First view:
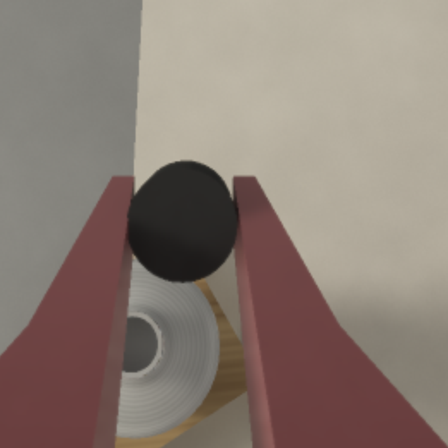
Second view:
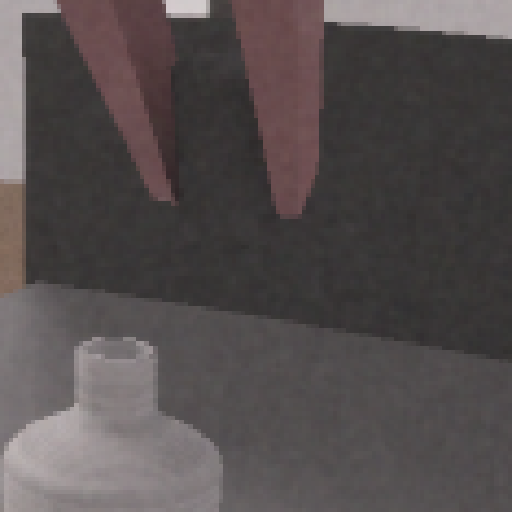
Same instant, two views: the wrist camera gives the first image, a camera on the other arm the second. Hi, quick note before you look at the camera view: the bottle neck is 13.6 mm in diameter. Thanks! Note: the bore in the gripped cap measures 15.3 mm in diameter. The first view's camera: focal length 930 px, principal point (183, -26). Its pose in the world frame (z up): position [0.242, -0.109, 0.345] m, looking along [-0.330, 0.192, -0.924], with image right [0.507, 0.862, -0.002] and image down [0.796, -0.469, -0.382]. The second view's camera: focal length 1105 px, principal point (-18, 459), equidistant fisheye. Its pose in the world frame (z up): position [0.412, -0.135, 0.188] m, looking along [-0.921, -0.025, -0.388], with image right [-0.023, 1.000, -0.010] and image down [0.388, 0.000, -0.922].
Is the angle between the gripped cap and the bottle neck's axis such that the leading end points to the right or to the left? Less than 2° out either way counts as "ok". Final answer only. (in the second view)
right
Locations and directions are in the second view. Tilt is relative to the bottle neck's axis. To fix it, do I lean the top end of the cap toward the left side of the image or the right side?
Right side
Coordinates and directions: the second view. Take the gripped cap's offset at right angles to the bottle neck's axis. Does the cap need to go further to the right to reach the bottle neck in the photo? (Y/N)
N
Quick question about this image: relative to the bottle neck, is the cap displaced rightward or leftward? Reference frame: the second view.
It's displaced rightward.
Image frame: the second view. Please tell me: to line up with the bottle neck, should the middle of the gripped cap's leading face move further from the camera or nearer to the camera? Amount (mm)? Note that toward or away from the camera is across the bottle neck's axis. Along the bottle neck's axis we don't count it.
nearer, 19.6 mm
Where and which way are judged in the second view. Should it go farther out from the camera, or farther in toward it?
Farther in toward the camera, 19.6 mm.
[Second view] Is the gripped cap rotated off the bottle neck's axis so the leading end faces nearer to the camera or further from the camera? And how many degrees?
further, 12.3°
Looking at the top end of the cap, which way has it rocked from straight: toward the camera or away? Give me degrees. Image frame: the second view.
Toward the camera, 12.3°
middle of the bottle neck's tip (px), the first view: (131, 344)
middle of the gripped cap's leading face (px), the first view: (185, 208)
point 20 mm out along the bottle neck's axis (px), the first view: (126, 342)
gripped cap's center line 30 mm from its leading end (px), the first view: (181, 224)
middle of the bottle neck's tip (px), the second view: (116, 349)
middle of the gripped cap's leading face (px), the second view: (236, 228)
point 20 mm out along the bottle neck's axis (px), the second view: (119, 233)
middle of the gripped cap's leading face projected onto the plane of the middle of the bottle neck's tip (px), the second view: (231, 324)
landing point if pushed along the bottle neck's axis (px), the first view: (185, 220)
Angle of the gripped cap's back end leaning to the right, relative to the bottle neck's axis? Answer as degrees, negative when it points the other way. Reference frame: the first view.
-1.3
